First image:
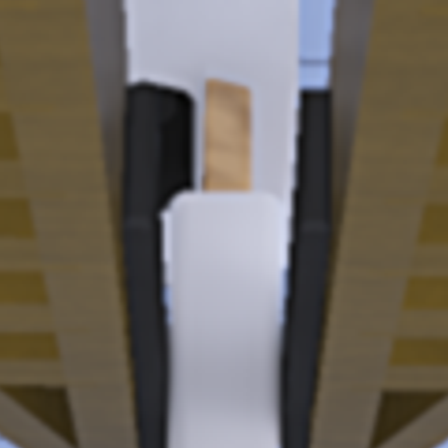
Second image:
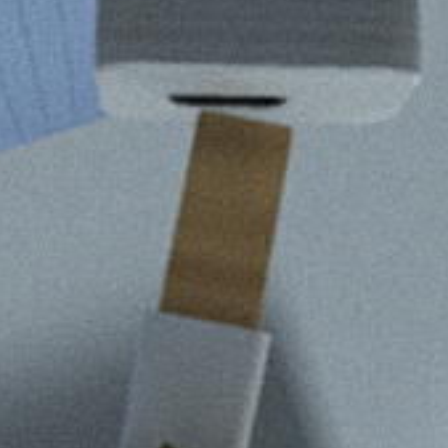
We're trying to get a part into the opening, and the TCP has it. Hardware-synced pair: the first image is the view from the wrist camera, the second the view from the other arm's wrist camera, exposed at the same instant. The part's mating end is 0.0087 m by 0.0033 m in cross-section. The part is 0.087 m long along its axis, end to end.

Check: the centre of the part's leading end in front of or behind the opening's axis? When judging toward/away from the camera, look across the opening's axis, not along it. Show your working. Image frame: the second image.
The second image: leading end at (245, 122), opening at (227, 101)
The first image: leading end at (227, 128), opening at (160, 148)
Let g be the gap along the axis, d the offset away from the second image's camera, and s the offset to the right in the second image
s ≈ 1.7 mm
In the second image it looks 1.9 mm out along the axis: 0.98 g + 0.19 d = 1.9
In the first image it looks 5.1 mm across the axis (right is positive): 0.99 d + 0.12 s = 5.1
Solving: g = 1.0 mm, d = 4.9 mm
Answer: Behind
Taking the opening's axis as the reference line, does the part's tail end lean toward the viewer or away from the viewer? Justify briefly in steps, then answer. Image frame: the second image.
If it were straight, the part would be seen about 80° from end-on
It's seen about 75° from end-on
Its tail end leans 80 - 75 = 5° toward the viewer, so its leading end points away from the viewer
Answer: Toward
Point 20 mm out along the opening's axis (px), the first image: (178, 250)
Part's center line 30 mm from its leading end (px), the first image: (224, 361)
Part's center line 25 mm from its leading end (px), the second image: (191, 407)
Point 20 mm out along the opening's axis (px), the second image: (222, 338)
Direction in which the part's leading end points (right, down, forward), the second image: [0.18, -0.91, 0.39]
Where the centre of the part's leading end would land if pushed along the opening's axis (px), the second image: (246, 111)
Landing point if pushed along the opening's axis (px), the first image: (226, 123)
